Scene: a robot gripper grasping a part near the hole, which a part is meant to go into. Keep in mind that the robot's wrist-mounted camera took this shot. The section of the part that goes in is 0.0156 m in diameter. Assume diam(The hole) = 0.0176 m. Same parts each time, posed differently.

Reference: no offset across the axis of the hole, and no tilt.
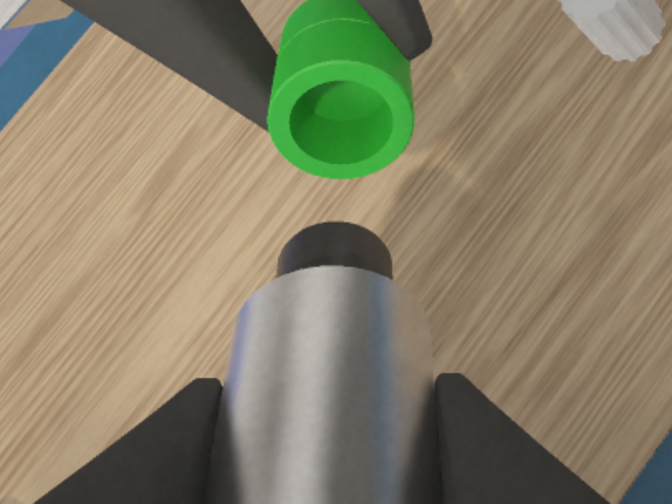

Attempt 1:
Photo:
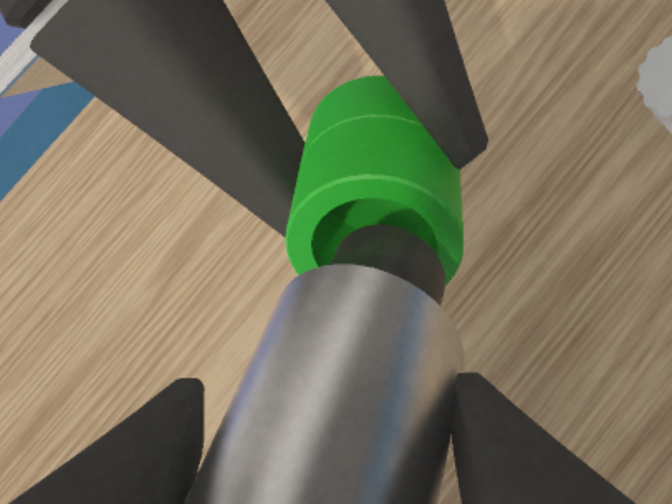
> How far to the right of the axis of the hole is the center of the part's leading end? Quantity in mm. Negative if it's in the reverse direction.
2.5
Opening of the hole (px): [374, 247]

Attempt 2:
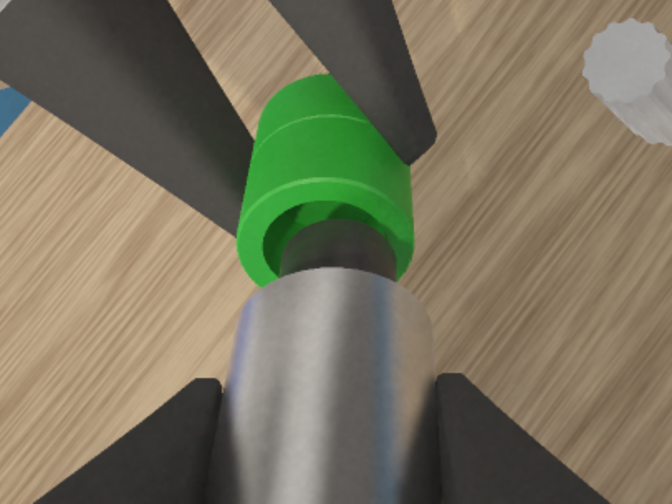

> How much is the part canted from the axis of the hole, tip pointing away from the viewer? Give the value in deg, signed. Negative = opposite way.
-1

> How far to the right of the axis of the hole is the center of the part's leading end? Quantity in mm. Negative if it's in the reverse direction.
1.9
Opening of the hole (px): [325, 248]

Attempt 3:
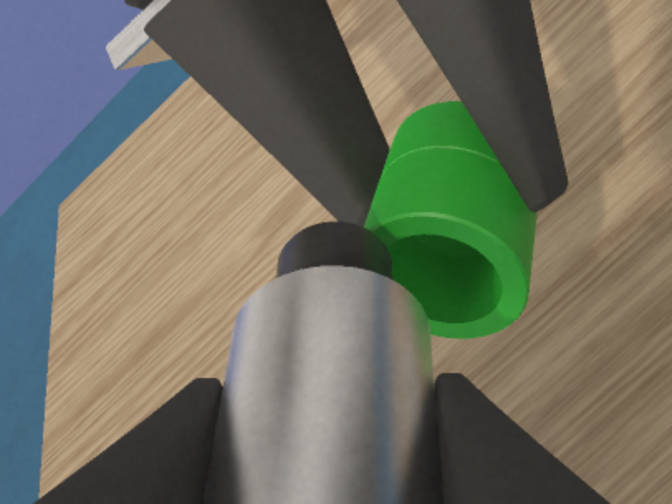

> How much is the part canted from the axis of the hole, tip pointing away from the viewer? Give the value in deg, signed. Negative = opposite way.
6

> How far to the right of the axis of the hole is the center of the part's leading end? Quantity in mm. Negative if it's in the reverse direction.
-14.6
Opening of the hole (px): [439, 280]

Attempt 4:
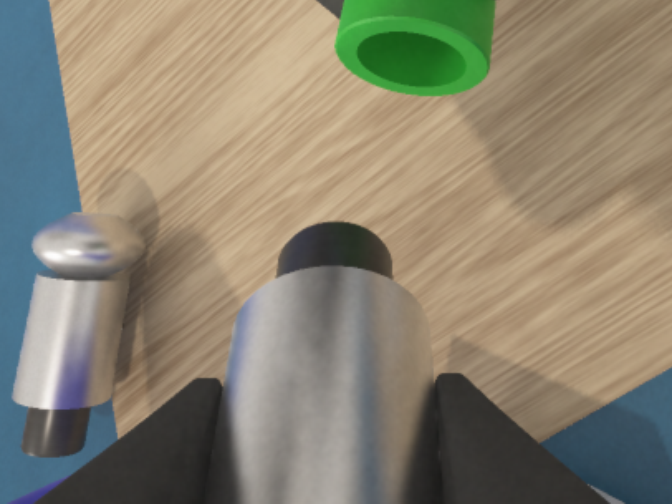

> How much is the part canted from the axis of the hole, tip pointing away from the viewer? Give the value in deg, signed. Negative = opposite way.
28

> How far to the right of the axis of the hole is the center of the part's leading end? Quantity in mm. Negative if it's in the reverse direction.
-5.9
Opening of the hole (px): [411, 60]

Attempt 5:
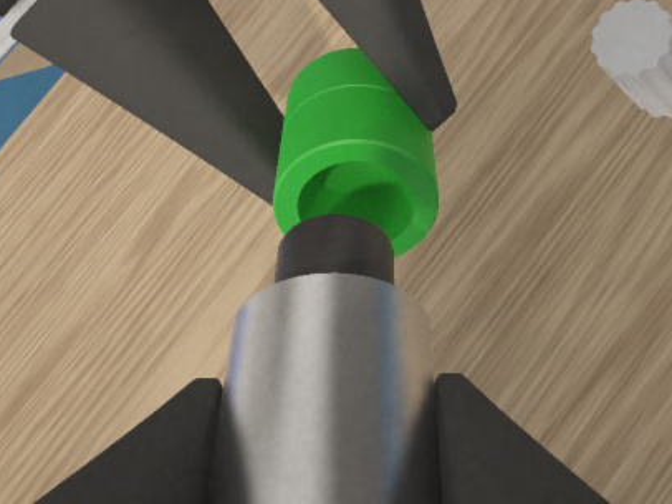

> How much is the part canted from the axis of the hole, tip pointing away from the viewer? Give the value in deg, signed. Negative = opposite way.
-7

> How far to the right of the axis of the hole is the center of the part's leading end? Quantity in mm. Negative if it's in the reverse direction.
-2.7
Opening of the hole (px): [356, 207]

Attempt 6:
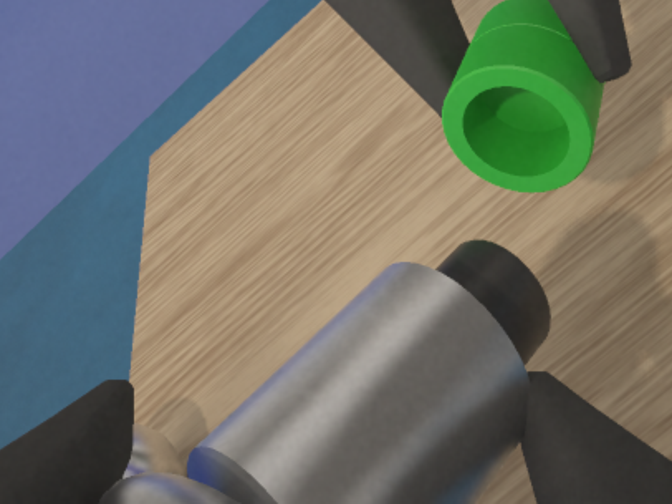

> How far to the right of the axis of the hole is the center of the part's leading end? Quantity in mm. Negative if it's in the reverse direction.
4.4
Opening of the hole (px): [515, 132]
